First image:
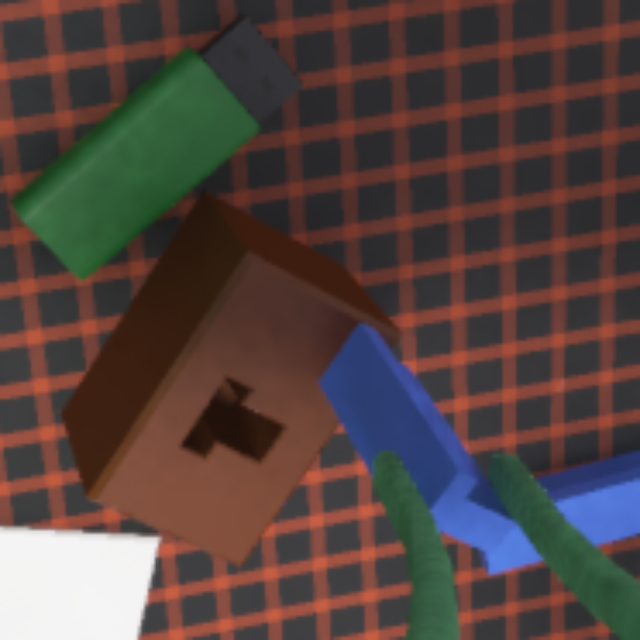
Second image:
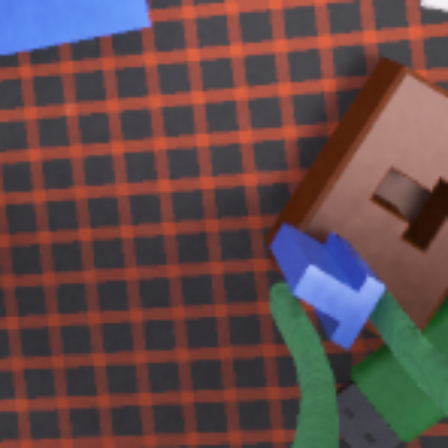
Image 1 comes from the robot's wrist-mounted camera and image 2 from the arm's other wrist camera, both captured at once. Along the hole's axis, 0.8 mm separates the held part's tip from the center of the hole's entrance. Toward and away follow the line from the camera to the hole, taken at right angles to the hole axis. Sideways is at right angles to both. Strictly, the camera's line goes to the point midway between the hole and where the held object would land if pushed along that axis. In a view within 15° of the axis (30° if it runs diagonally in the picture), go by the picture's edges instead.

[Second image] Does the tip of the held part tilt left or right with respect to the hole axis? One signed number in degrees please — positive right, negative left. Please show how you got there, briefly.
Tip at (304, 250)
30 mm back along its center line: (328, 289)
If it were straight, that would be at (321, 298)
The difference has a component of 6.9 px right
At about 6.9 px/mm, that's 6.9 / 6.9 = 1.0 mm
Its tail end leans asin(1.0 / 30) = 2° that way, so its tip points left
=> -2
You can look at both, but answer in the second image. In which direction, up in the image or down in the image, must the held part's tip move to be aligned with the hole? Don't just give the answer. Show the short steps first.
Tip at (304, 250), hole at (412, 203)
Gap along the axis ≈ 0.8 mm
Pushed straight in, it lands at (303, 249)
Its miss has a component of 50.0 px down in the image
Scale that way ≈ 5.67 px/mm
Offset = 50.0 / 5.67 = 8.8 mm
=> up
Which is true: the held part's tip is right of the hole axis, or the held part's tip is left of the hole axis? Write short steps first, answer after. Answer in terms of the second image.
Tip at (304, 250), hole at (412, 203)
Gap along the axis ≈ 0.8 mm
Pushed straight in, it lands at (303, 249)
Its miss has a component of 108.4 px left
Scale that way ≈ 5.89 px/mm
Offset = 108.4 / 5.89 = 18.4 mm
=> left
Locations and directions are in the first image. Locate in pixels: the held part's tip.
(369, 366)
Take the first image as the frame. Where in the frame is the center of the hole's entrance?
(239, 429)
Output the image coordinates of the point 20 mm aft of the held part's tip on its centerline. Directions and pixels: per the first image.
(420, 447)
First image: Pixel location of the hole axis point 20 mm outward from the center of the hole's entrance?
(282, 509)
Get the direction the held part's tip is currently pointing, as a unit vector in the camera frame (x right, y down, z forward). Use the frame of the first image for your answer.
[-0.12, -0.34, 0.93]
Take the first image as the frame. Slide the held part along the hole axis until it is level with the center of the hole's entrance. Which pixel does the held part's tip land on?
(367, 364)
